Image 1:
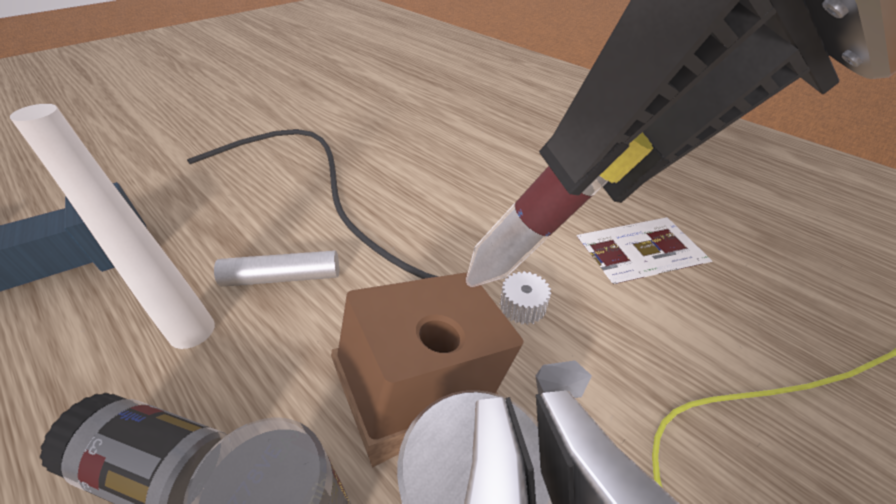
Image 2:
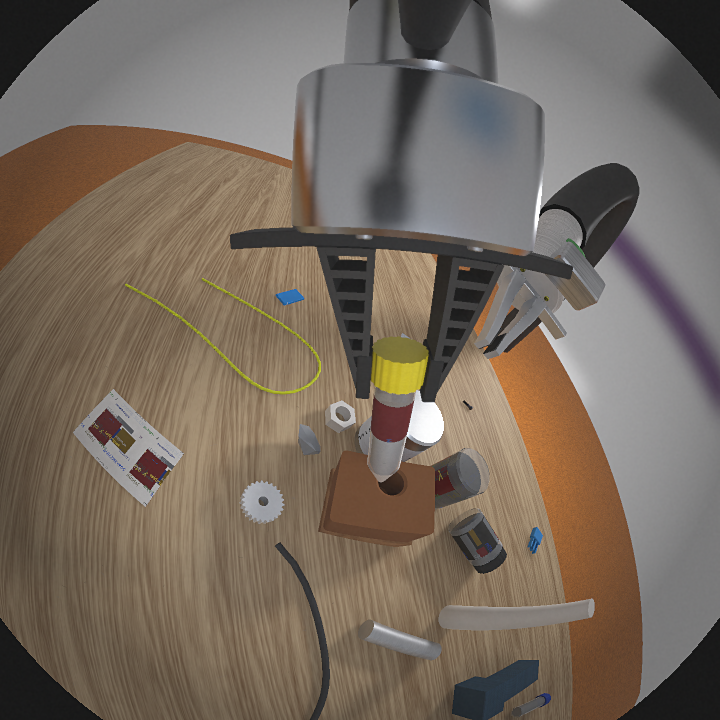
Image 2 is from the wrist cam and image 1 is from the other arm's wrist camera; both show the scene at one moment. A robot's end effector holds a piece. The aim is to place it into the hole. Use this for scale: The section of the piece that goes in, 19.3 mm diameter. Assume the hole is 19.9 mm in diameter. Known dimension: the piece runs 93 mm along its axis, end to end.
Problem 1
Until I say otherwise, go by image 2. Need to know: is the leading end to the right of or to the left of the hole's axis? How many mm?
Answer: 15 mm left
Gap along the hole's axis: 22 mm
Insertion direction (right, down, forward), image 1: [-0.26, 0.77, 0.59]
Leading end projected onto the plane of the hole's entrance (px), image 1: (457, 315)
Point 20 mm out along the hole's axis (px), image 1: (452, 303)
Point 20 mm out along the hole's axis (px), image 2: (401, 472)

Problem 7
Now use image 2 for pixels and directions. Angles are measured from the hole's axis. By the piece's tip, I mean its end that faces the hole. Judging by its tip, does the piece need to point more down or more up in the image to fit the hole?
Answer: up

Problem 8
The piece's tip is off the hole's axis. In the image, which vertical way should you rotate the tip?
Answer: Up

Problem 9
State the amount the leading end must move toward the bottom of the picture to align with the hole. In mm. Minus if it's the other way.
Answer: -6

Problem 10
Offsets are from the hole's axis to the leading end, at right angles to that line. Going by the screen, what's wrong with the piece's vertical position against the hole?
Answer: It's low
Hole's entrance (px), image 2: (392, 481)
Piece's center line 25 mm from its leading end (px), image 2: (385, 454)
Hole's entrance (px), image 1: (440, 333)
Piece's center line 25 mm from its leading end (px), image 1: (502, 249)
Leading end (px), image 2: (380, 479)
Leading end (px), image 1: (470, 282)

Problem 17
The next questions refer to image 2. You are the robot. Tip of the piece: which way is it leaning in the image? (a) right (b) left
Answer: a

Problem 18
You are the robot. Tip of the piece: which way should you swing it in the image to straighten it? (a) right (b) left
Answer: b
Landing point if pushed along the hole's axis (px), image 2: (372, 489)
